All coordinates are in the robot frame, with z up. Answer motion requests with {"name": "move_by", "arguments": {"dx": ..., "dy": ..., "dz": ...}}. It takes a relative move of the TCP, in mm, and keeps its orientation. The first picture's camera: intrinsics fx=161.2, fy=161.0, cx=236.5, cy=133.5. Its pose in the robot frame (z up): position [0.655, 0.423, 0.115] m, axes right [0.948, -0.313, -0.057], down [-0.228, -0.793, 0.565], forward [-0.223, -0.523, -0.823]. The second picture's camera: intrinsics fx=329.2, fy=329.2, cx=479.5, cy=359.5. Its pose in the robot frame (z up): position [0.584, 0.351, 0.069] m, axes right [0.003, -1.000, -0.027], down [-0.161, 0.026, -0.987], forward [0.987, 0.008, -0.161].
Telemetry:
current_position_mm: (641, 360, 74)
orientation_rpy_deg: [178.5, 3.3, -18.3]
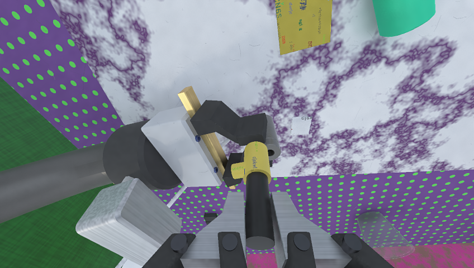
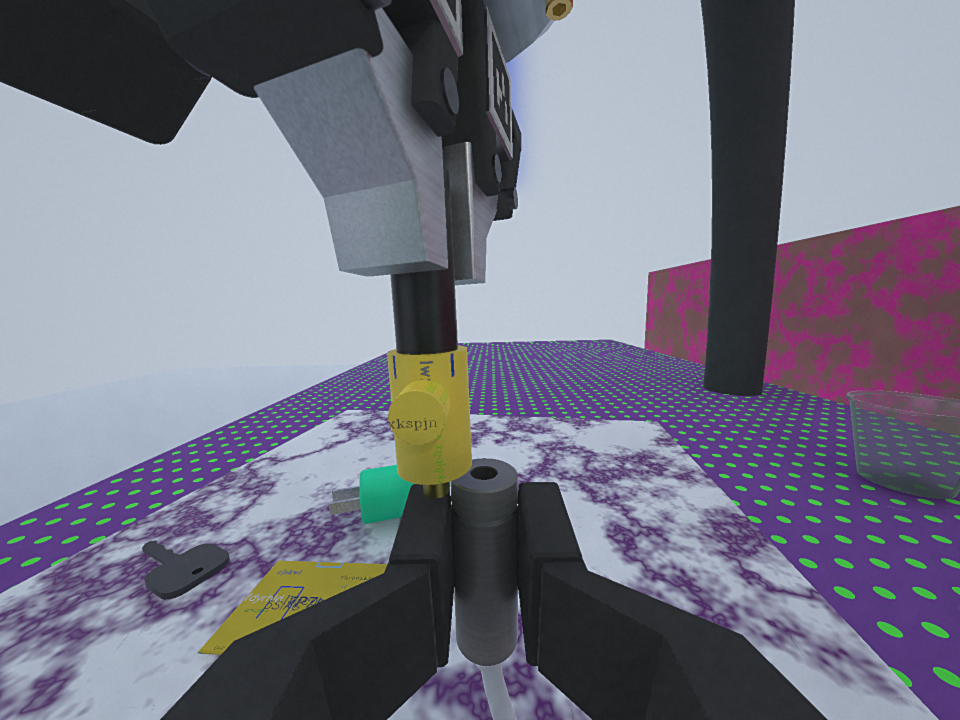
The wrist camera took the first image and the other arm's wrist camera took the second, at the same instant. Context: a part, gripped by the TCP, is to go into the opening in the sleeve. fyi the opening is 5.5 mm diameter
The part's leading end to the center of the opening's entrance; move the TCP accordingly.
{"name": "move_by", "arguments": {"dx": 7, "dy": -9, "dz": 0}}
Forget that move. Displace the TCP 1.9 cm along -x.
{"name": "move_by", "arguments": {"dx": -19, "dy": 0, "dz": 0}}
